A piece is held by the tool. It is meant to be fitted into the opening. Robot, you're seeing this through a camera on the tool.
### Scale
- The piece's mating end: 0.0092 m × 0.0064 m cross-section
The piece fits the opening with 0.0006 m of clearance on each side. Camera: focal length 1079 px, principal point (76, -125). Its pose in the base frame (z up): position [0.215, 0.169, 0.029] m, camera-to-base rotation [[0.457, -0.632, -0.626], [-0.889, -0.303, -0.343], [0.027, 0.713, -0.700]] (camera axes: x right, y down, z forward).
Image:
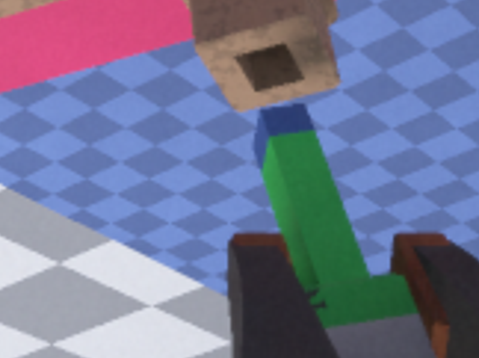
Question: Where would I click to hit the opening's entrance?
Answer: (269, 68)
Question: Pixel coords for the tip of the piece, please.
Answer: (278, 125)
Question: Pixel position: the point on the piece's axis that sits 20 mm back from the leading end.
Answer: (324, 256)
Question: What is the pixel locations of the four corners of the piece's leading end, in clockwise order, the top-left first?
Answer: (259, 108), (304, 102), (295, 140), (252, 146)
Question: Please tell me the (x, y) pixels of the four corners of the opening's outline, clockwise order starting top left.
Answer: (233, 56), (285, 42), (305, 79), (255, 92)
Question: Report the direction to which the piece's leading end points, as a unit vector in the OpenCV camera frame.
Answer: [-0.16, -0.66, 0.73]
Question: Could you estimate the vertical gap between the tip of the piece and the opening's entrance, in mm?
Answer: 9.5
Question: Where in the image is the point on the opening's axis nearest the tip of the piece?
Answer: (280, 124)
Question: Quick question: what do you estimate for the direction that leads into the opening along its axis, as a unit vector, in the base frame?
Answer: [0.00, 0.00, -1.00]
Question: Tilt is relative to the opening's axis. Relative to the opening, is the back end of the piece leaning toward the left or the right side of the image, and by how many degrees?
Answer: Toward the right side, 8 degrees
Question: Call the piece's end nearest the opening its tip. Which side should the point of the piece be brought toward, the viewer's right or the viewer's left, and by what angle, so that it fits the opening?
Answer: The viewer's right, 8°
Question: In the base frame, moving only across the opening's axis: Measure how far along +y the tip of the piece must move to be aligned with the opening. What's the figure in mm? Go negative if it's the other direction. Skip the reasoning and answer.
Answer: -0.2
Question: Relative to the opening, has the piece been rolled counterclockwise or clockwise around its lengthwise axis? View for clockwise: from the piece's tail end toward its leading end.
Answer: Clockwise
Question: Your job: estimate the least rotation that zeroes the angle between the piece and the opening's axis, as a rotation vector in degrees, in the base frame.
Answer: [-5, -6, 0]
